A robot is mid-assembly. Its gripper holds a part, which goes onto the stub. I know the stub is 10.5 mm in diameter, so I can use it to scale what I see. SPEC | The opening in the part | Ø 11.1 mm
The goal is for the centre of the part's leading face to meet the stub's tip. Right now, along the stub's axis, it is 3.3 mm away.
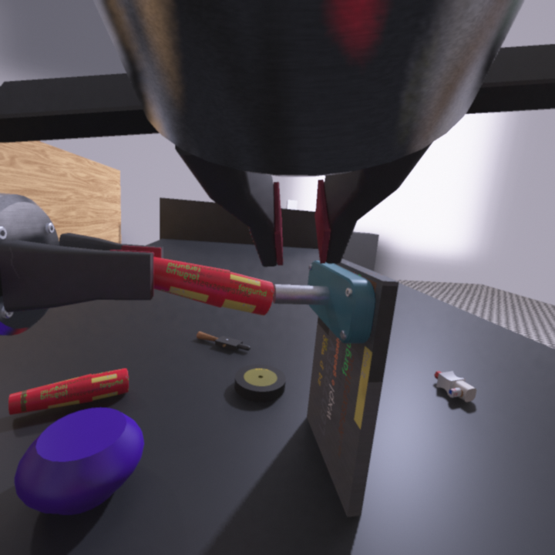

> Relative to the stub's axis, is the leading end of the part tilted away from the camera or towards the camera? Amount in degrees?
10° away
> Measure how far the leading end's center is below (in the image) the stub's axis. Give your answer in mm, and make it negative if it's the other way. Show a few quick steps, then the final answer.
Leading end at (267, 298), stub at (274, 294)
Gap along the axis ≈ 3.3 mm
Pushed straight on, it lands at (273, 299)
Its miss has a component of 5.1 px down in the image
Scale that way ≈ 1.84 px/mm
Offset = 5.1 / 1.84 = 2.8 mm
So: 2.8
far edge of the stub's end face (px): (272, 294)
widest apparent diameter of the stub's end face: 19 px
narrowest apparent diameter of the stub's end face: 3 px
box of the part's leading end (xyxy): [260, 282, 274, 315]
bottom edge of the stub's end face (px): (273, 303)
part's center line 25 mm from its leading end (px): (222, 288)
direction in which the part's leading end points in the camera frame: [0.91, 0.24, 0.34]
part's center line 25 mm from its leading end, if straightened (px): (220, 297)
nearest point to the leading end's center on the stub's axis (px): (268, 293)
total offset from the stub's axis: 3.7 mm
